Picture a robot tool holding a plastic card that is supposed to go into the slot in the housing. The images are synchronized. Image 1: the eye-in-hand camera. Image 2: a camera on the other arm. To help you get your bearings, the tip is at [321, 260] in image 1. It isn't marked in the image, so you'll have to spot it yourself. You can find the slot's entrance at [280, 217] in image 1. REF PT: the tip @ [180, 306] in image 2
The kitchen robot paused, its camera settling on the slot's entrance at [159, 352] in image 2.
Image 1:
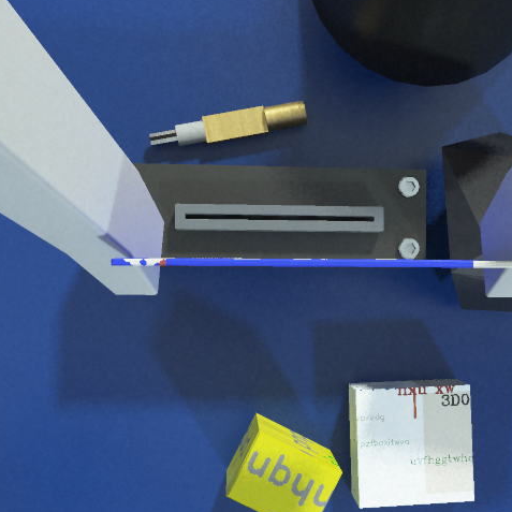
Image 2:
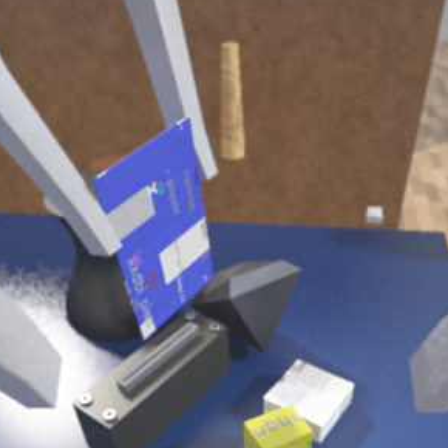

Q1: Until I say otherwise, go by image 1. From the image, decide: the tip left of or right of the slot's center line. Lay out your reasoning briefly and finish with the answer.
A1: Tip at [321, 260], slot at [280, 217]
Gap along the axis ≈ 32.8 mm
Pushed straight in, it lands at [308, 263]
Its miss has a component of 27.2 px right
Scale that way ≈ 3.46 px/mm
Offset = 27.2 / 3.46 = 7.9 mm
Answer: right

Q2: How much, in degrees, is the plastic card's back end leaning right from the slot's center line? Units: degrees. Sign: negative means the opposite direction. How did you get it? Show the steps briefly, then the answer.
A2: Tip at [321, 260]
50 mm back along its center line: [321, 261]
If it were straight, that would be at [355, 253]
The difference has a component of 33.3 px left
At about 5.6 px/mm, that's 33.3 / 5.6 = 5.9 mm
Its back end leans asin(5.9 / 50) = 7° that way, so its tip points right
Answer: -7

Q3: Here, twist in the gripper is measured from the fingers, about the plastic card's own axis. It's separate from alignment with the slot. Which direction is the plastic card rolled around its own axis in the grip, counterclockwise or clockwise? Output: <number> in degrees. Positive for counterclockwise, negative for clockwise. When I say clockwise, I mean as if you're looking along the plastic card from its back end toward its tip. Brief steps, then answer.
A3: Across its tip, its midline runs from [216, 260] to [426, 261]
Square in the fingers, that would run from [216, 260] to [426, 261]
So it's rolled about 0°
Answer: 0

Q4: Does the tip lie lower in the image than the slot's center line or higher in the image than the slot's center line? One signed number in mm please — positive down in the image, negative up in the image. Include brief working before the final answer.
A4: Tip at [321, 260], slot at [280, 217]
Gap along the axis ≈ 32.8 mm
Pushed straight in, it lands at [308, 263]
Its miss has a component of 45.7 px down in the image
Scale that way ≈ 3.46 px/mm
Offset = 45.7 / 3.46 = 13.2 mm
Answer: 13.2

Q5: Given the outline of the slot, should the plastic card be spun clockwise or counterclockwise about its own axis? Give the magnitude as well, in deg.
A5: 0°

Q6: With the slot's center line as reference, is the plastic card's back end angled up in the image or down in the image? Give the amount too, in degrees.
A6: down, 2°

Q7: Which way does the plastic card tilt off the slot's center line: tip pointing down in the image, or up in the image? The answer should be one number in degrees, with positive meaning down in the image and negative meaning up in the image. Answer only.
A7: -2
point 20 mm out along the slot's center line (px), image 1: [285, 211]
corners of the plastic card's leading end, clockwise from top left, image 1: [216, 258], [426, 259], [426, 263], [216, 261]
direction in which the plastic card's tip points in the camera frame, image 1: [0.01, 0.03, 1.00]
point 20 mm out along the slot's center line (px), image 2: [154, 324]
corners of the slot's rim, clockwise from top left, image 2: [124, 378], [189, 326], [190, 327], [126, 380]
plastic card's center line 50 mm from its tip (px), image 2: [161, 224]
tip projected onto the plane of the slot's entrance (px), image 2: [186, 353]

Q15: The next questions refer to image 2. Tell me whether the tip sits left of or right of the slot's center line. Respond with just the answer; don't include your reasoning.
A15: right
